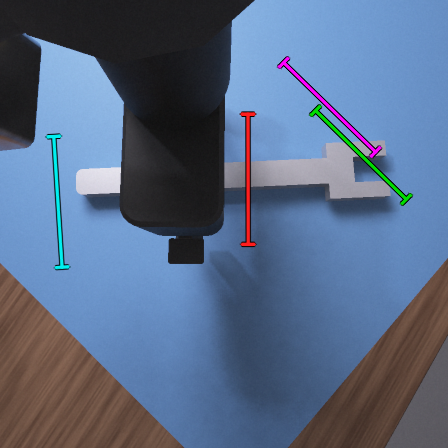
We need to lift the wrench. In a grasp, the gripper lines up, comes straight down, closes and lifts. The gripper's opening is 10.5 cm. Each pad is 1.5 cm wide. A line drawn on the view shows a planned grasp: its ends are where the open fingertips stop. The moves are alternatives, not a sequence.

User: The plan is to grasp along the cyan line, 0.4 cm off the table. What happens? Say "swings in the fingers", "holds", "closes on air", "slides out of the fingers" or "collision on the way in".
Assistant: closes on air

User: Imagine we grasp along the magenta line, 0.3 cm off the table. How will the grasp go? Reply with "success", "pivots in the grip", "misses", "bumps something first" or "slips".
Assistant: bumps something first
